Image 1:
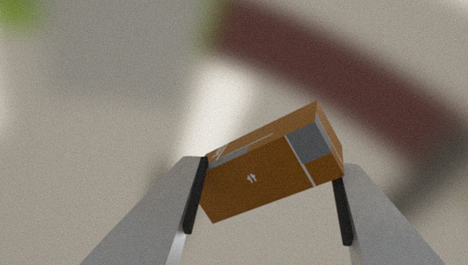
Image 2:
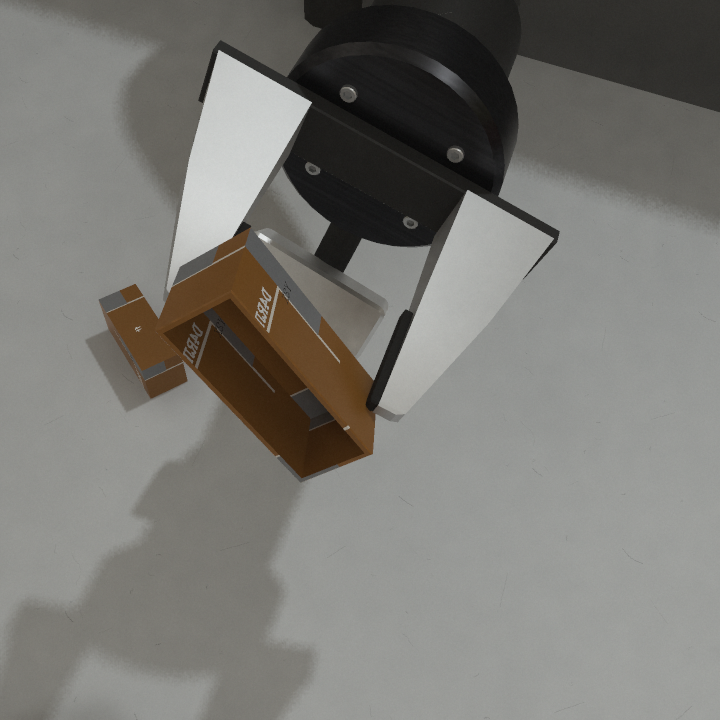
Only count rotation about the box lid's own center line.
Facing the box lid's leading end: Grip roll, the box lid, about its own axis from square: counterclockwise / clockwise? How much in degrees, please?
clockwise, 32°
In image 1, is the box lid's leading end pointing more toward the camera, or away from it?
away
